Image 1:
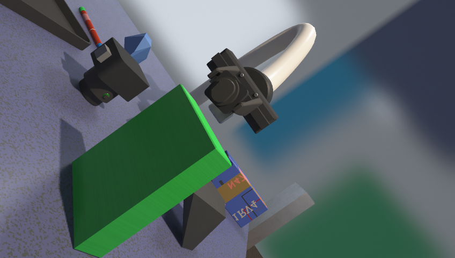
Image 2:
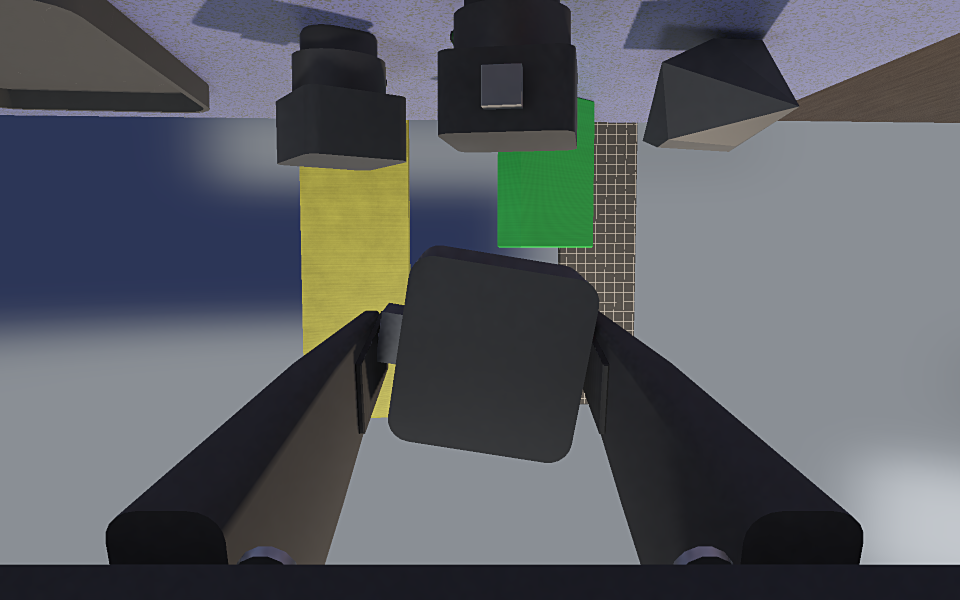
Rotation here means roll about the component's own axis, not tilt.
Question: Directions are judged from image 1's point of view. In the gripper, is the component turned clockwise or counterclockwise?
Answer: counterclockwise
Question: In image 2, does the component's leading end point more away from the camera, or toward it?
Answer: away
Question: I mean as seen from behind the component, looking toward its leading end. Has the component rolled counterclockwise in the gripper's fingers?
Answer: no
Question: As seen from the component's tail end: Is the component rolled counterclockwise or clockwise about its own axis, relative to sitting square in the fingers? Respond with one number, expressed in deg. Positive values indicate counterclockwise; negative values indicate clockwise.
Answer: -9
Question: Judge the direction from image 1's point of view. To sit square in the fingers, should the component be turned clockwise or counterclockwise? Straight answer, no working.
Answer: clockwise
